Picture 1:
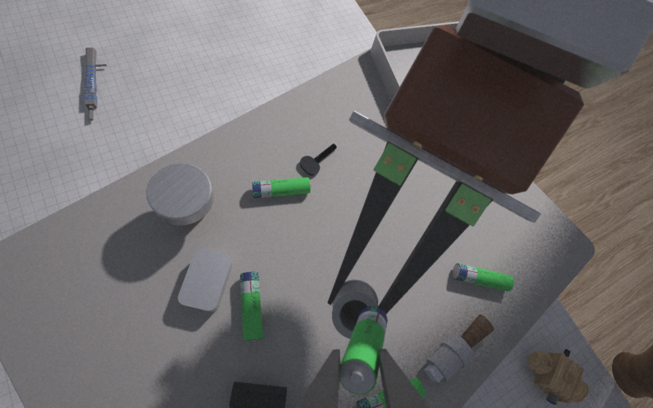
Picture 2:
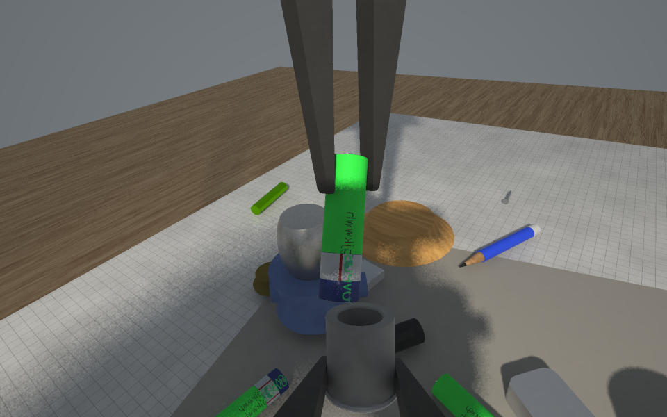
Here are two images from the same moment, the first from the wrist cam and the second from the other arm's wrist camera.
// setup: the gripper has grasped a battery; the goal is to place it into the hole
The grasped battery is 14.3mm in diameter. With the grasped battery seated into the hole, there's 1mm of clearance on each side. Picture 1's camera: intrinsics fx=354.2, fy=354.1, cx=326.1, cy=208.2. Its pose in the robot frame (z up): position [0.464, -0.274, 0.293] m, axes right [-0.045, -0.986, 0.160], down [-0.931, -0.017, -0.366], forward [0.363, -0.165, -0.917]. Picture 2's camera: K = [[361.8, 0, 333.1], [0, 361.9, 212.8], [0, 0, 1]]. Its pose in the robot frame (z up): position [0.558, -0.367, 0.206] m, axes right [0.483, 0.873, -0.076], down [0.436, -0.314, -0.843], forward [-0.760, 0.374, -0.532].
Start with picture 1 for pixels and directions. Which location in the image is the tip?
[373, 319]
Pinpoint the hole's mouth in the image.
[355, 315]
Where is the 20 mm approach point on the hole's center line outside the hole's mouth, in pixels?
[355, 328]
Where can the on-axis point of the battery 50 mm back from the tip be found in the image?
[356, 377]
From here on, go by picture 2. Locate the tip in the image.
[338, 299]
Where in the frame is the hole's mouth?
[359, 315]
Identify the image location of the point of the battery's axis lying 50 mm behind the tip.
[348, 157]
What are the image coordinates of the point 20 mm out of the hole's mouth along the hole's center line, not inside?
[358, 261]
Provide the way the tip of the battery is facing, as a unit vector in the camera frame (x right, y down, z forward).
[-0.07, 1.00, -0.07]
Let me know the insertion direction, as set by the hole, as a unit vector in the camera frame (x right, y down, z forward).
[0.02, 0.99, 0.13]
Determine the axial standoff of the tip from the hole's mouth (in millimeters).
8.1 mm
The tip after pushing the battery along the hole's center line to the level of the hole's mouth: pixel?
[339, 321]
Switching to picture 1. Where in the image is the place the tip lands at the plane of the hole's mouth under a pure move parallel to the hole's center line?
[372, 314]
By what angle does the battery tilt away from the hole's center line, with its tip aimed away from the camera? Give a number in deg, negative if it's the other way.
-7.3
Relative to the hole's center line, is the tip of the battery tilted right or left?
right
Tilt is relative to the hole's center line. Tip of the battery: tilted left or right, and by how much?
Right by 10.7°
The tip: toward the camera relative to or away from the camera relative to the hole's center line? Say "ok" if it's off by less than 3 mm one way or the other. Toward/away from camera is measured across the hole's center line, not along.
ok
